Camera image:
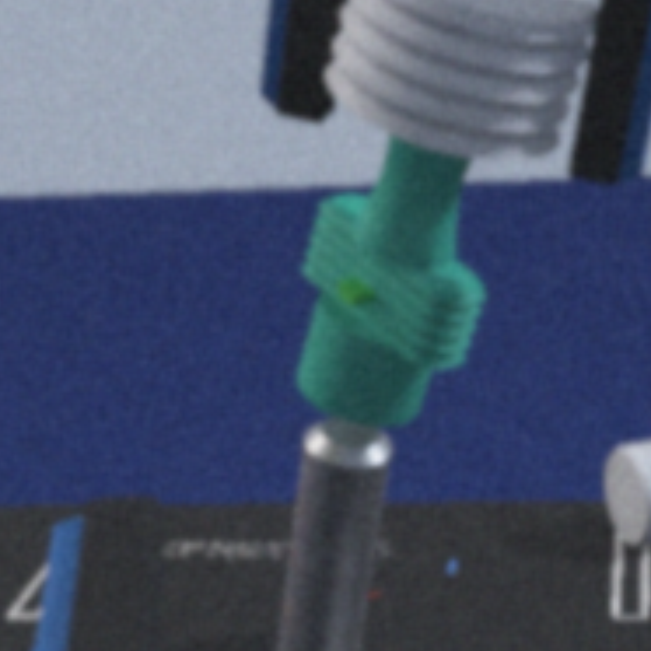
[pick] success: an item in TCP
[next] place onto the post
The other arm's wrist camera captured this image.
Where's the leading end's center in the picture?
[358, 392]
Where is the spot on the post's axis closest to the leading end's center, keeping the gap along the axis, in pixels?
[354, 402]
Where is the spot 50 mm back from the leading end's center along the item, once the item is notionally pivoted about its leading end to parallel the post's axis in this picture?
[404, 73]
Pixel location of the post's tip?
[350, 432]
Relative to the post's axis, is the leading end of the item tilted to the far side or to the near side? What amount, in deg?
Far side, 1°
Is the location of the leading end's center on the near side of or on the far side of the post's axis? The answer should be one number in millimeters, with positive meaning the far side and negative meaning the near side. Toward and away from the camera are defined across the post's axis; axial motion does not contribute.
3.2
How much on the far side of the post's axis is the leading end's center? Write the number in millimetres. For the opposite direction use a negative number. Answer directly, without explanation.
3.2
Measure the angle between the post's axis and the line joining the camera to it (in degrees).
59°
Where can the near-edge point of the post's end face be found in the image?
[347, 447]
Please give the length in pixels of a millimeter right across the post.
6.8
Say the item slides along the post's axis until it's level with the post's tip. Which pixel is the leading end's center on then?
[354, 421]
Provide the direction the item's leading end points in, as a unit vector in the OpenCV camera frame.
[-0.26, 0.82, 0.51]
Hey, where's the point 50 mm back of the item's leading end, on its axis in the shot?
[449, 85]
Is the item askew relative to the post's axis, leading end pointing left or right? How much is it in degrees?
Left, 7°
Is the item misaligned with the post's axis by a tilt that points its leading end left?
Yes
